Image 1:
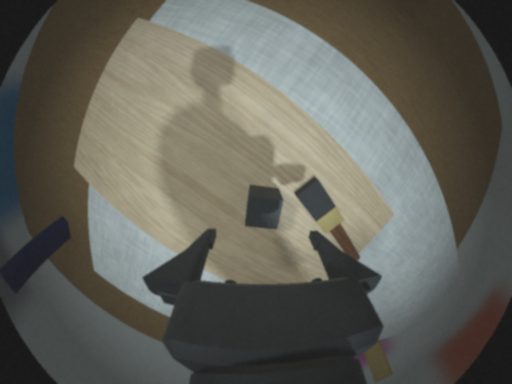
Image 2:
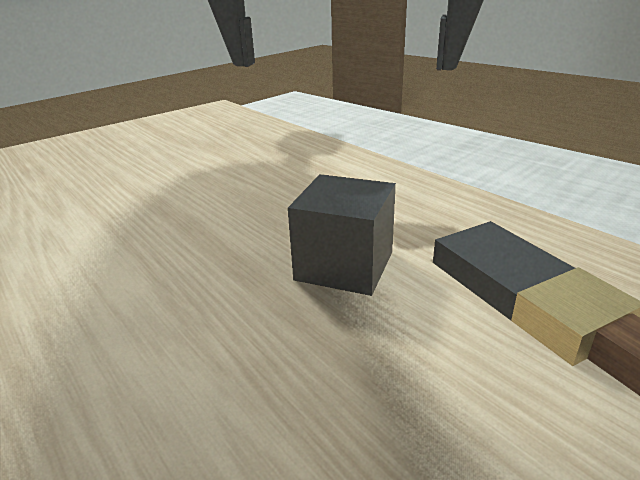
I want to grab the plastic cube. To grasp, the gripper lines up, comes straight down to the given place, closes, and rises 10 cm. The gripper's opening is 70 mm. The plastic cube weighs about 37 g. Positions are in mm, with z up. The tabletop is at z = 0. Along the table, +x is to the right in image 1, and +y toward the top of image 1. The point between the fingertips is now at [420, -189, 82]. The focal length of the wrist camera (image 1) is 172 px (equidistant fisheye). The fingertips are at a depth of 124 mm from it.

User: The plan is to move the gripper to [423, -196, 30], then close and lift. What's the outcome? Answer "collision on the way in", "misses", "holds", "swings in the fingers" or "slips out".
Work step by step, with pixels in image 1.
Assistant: Open fingertips: [229, 208] and [296, 210]
Their height above the table: 30 mm
Way in: clear.
The fingers overlap it by 5 mm from their tips.
Width at the pads: 34 mm
Once gripped, the pads press on it about 5° from head-on.
Weight: about 37 g
Center of mass: [262, 206], 2 mm horizontally from the middle of where it's gripped
The pads can hold that.
Answer: holds
